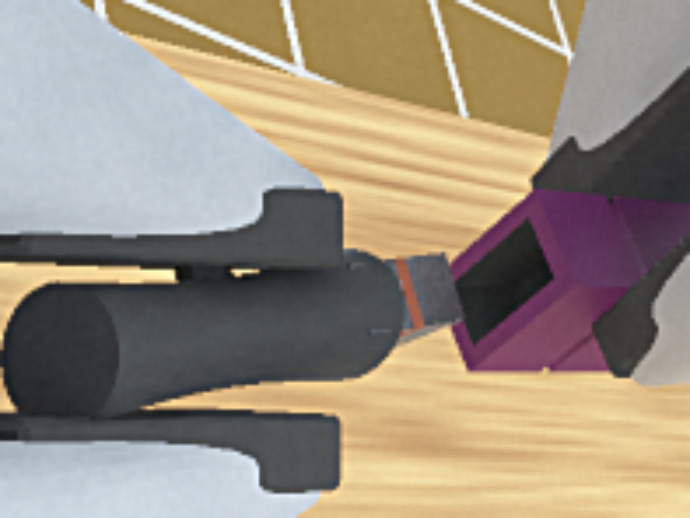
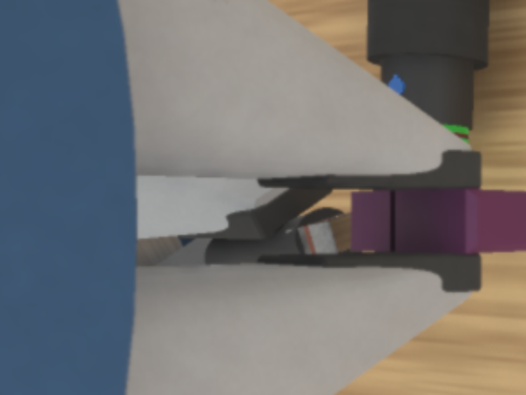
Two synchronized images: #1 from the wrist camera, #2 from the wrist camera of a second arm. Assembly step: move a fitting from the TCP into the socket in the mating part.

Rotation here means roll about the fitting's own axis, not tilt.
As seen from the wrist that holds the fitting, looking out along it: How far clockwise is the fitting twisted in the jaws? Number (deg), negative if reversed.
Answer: -17
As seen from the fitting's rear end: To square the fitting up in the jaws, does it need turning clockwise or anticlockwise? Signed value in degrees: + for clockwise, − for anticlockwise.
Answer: 17
